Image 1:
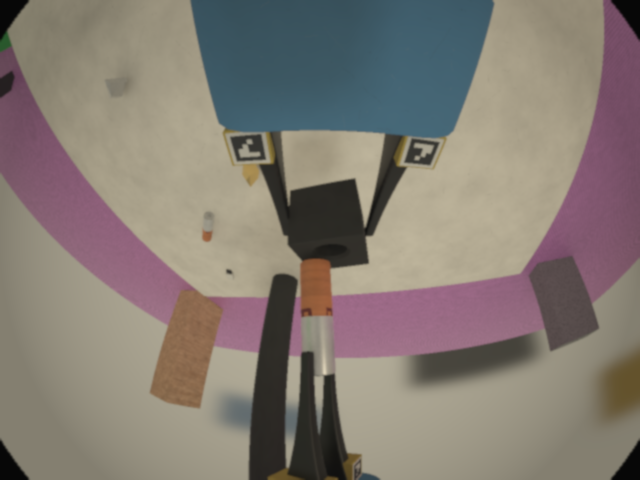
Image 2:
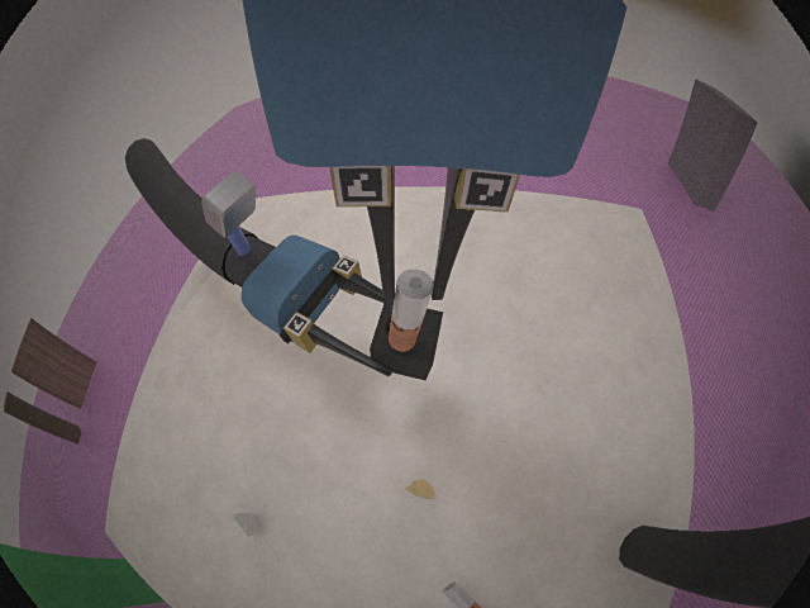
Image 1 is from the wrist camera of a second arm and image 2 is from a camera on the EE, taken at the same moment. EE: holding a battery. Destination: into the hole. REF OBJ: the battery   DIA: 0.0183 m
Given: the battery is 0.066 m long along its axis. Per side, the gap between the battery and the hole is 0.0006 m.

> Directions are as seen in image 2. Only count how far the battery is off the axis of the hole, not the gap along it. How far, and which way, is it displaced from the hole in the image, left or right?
1.6 mm right
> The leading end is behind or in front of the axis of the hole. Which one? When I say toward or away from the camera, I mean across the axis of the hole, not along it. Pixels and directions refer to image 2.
In front
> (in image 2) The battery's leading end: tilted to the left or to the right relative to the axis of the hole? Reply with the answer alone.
Left
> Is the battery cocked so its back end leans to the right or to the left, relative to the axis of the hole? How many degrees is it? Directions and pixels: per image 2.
Right, 3°
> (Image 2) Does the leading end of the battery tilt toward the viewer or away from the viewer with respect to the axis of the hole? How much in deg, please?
0°
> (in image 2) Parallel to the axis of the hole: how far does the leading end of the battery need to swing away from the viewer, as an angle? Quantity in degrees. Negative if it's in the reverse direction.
0
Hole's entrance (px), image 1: (330, 252)
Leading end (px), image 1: (315, 263)
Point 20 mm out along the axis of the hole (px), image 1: (332, 284)
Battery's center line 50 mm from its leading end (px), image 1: (318, 347)
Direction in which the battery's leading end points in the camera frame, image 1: [-0.04, -0.91, 0.42]
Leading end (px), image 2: (402, 339)
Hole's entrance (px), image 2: (401, 327)
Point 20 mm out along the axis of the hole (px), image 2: (402, 313)
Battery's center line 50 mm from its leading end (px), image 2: (411, 299)
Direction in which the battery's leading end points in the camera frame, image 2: [-0.11, 0.52, 0.85]
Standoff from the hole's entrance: 4.6 mm
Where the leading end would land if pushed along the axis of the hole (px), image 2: (401, 342)
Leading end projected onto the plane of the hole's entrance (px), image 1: (314, 256)
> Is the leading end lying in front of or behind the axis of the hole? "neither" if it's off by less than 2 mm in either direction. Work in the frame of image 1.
Behind
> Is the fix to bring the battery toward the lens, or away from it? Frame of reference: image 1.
Toward the lens, 5.4 mm.
